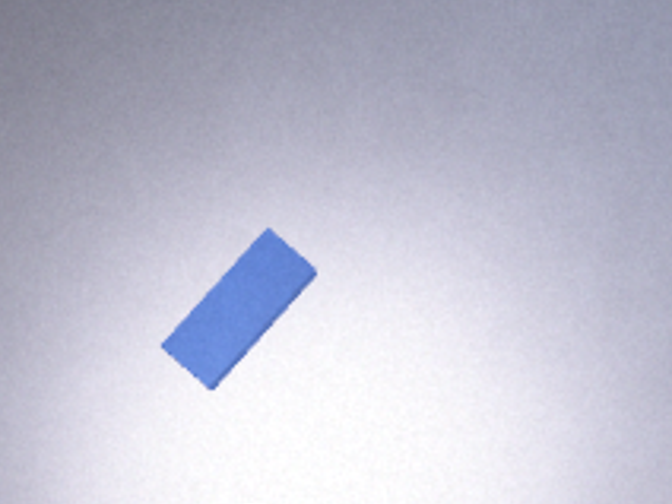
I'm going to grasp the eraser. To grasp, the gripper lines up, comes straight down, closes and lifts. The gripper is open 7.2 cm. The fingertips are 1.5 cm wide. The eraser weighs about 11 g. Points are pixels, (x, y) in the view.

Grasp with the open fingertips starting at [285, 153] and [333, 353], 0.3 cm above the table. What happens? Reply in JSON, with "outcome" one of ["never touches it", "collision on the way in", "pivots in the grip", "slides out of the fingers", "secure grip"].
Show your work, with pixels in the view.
Way in: clear.
The fingers overlap it by 0.9 cm from their tips.
They meet a corner or a slope.
That's too steep for friction to hold.
Answer: {"outcome": "slides out of the fingers"}
